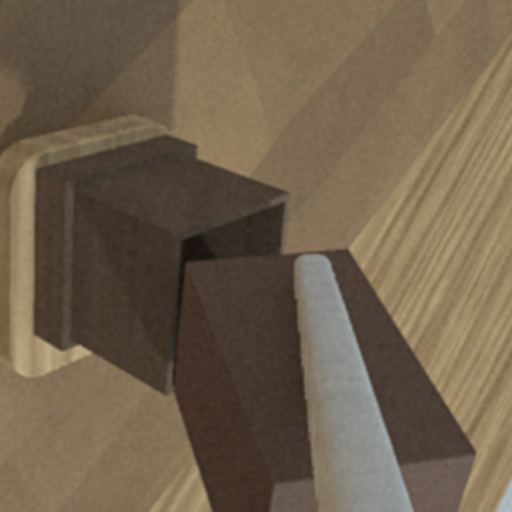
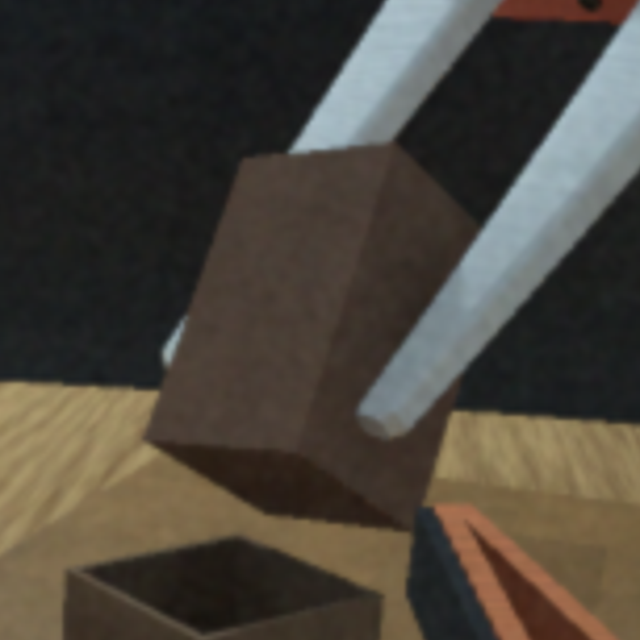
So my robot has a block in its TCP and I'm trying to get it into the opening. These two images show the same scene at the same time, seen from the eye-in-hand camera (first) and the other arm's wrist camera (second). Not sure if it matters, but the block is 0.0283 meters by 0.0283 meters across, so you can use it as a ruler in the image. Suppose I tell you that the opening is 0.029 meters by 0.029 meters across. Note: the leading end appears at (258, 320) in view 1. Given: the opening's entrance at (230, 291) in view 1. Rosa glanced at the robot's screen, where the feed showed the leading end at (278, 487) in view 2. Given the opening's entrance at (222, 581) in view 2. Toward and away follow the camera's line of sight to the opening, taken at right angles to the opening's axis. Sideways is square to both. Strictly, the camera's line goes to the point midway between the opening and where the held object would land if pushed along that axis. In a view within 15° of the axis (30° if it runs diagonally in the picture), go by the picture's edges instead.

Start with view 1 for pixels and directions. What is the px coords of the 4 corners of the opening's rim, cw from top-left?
(180, 240), (285, 201), (272, 334), (171, 386)
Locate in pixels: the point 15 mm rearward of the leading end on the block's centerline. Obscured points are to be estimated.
(286, 381)
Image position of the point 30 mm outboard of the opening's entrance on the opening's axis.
(364, 353)
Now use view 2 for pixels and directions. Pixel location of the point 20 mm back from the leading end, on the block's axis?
(321, 357)
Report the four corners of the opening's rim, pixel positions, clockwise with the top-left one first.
(77, 569), (238, 536), (370, 593), (203, 635)
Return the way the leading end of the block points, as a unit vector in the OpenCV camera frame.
[-0.34, 0.92, -0.17]
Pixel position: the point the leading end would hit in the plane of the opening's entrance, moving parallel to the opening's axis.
(273, 575)
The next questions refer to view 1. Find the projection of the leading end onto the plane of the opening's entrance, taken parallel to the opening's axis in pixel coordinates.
(203, 294)
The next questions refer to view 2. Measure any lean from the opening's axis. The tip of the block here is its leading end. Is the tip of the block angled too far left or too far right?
Too far left
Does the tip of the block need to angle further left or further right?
Further right
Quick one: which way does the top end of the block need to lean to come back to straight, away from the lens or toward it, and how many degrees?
Toward the lens, 30°
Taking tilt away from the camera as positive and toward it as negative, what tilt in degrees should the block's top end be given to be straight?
-30°
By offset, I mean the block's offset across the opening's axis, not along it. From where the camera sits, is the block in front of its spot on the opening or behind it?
behind
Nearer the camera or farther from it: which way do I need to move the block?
Nearer the camera.
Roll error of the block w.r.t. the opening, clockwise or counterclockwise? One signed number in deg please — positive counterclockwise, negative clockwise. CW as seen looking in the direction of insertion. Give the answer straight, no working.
5
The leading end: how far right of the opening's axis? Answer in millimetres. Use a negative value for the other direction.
7
